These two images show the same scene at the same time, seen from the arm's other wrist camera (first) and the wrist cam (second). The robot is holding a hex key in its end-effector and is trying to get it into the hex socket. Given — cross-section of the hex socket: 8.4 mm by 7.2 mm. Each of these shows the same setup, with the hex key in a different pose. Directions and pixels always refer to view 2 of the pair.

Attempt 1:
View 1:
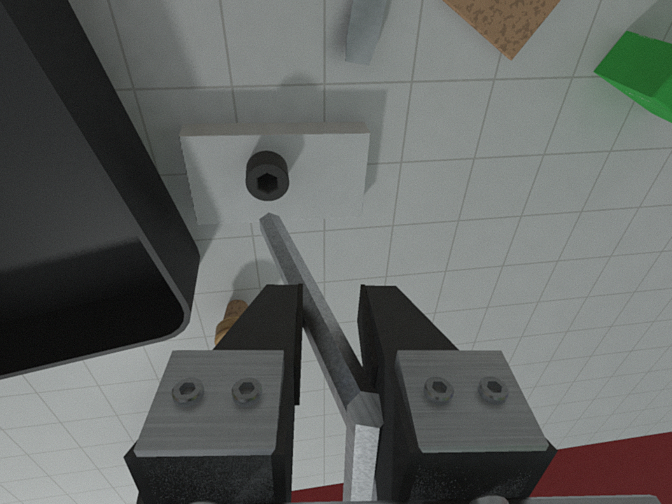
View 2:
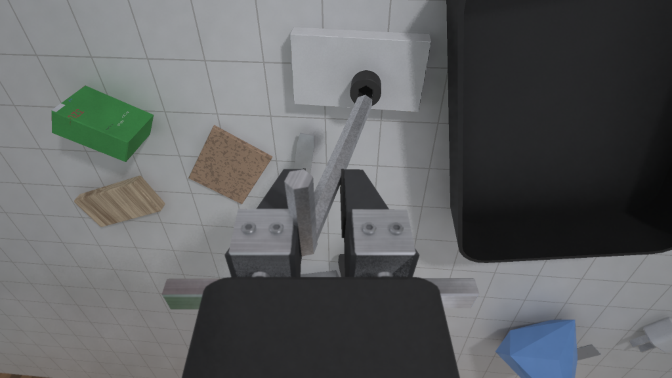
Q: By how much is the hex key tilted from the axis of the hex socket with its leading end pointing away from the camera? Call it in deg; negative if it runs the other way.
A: -7

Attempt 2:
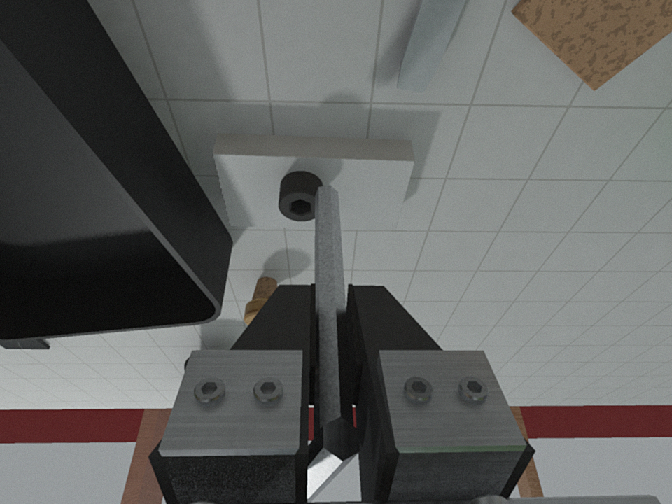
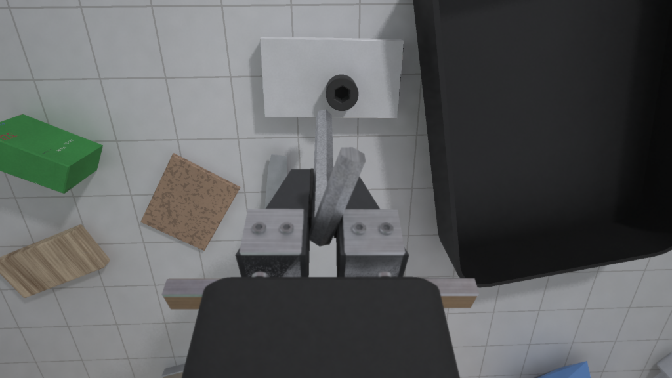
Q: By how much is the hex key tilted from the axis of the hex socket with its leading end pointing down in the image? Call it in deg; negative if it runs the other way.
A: -11
